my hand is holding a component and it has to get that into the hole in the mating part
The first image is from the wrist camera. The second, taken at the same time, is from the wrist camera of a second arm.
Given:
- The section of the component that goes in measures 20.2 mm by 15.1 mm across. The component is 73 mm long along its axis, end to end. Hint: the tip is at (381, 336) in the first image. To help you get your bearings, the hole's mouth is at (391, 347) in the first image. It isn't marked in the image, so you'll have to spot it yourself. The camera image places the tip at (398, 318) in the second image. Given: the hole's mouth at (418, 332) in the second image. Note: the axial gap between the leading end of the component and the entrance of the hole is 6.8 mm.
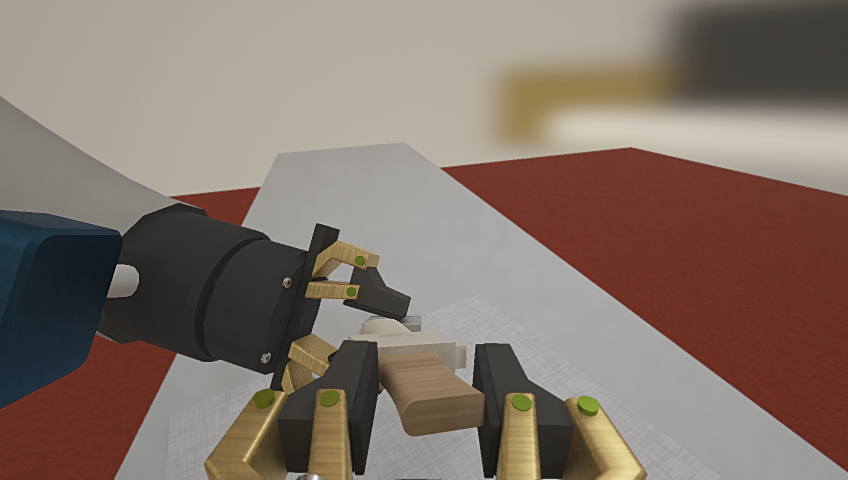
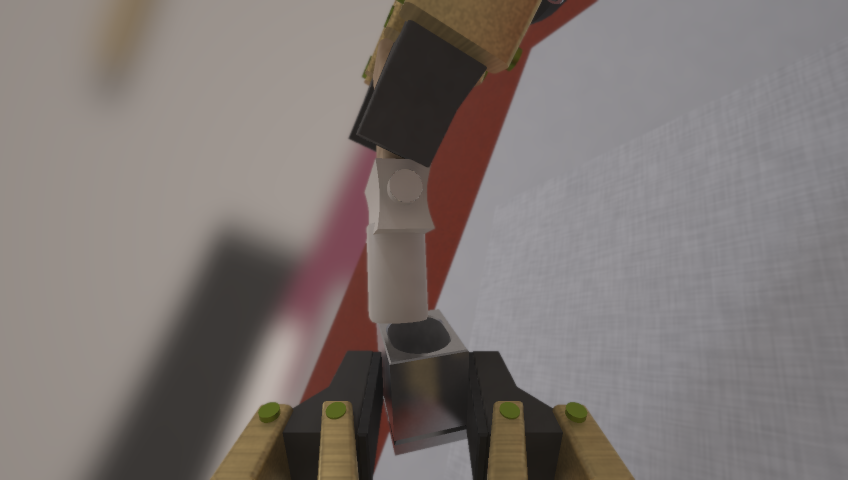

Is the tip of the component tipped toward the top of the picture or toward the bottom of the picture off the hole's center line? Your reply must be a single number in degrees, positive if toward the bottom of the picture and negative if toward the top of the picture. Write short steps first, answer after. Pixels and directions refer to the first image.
Tip at (381, 336)
50 mm back along its center line: (418, 379)
If it were straight, that would be at (359, 368)
The difference has a component of 13.3 px toward the bottom of the picture
At about 3.53 px/mm, that's 13.3 / 3.53 = 3.8 mm
Its tail end leans asin(3.8 / 50) = 4° that way, so its tip points toward the top of the picture
So: -4

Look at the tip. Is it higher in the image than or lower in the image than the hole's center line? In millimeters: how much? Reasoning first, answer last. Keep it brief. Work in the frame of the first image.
Tip at (381, 336), hole at (391, 347)
Gap along the axis ≈ 6.8 mm
Pushed straight in, it lands at (383, 333)
Its miss has a component of 14.3 px toward the top of the picture
Scale that way ≈ 2.3 px/mm
Offset = 14.3 / 2.3 = 6.2 mm
So: 6.2 mm higher

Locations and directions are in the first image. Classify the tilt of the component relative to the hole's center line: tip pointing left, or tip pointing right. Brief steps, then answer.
Tip at (381, 336)
50 mm back along its center line: (418, 379)
If it were straight, that would be at (359, 368)
The difference has a component of 57.7 px right
At about 3.43 px/mm, that's 57.7 / 3.43 = 16.8 mm
Its tail end leans asin(16.8 / 50) = 20° that way, so its tip points left
So: Left

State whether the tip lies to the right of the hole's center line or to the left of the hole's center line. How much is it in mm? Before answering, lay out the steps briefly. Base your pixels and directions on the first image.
Tip at (381, 336), hole at (391, 347)
Gap along the axis ≈ 6.8 mm
Pushed straight in, it lands at (383, 333)
Its miss has a component of 7.6 px left
Scale that way ≈ 2.25 px/mm
Offset = 7.6 / 2.25 = 3.4 mm
So: 3.4 mm left
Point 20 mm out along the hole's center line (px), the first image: (385, 358)
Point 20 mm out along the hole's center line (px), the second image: (415, 265)
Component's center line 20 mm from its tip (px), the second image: (395, 244)
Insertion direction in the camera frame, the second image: [0.03, 0.97, 0.25]
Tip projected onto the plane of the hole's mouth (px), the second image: (399, 341)
